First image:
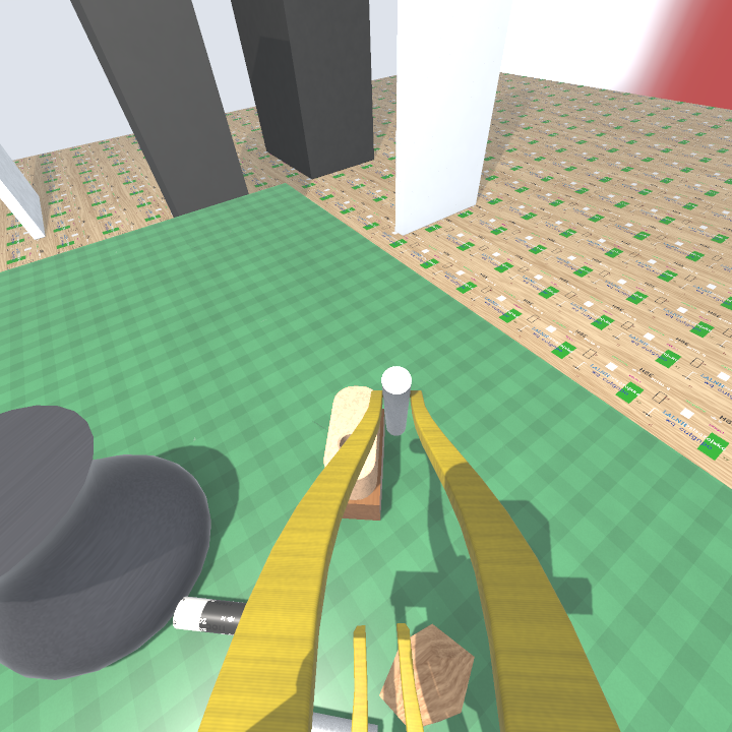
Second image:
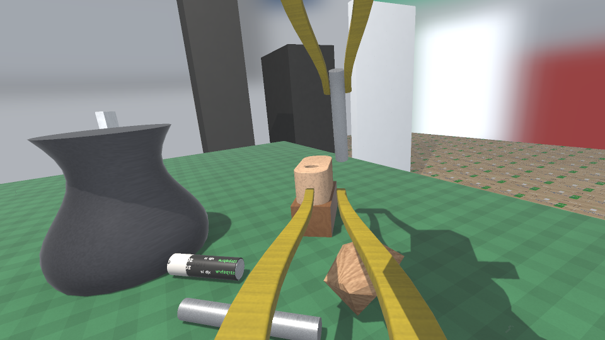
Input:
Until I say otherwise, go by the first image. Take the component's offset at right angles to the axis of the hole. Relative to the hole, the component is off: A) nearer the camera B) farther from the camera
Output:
B

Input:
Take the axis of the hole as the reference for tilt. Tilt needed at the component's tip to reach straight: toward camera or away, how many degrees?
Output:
Toward, 18.3°

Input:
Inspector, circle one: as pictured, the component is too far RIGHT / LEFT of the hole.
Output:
Right

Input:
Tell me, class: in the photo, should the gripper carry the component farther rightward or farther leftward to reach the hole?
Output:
It should carry it farther leftward.

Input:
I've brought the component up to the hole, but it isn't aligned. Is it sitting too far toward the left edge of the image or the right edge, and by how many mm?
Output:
The right edge, 26 mm

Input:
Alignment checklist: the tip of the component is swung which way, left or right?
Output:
right

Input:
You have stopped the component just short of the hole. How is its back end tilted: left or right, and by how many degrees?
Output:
Left, 2.4°

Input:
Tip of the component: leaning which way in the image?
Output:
Right
